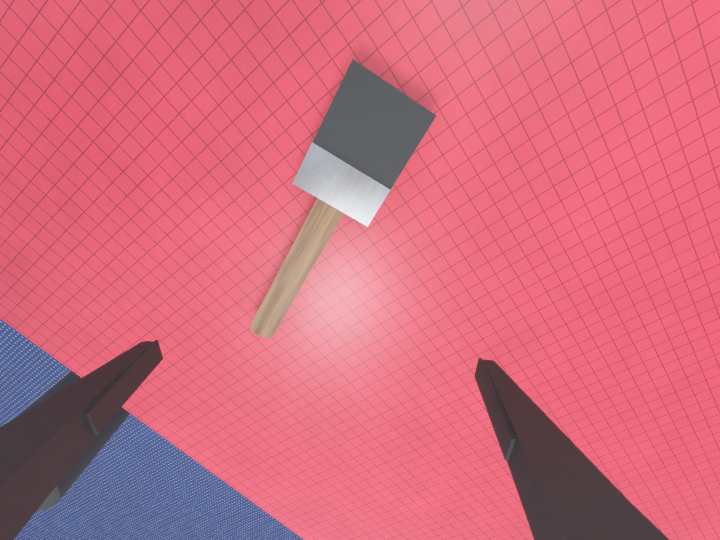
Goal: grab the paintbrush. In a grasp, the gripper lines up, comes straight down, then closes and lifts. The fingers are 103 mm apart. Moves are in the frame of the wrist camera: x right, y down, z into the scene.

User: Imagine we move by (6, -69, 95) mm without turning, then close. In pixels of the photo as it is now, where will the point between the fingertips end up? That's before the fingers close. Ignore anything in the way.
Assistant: (347, 204)

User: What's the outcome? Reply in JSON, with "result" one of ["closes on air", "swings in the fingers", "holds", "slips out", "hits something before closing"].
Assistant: {"result": "holds"}

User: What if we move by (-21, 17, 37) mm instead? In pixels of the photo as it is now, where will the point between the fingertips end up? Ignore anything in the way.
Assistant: (278, 374)

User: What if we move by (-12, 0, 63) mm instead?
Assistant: (309, 325)
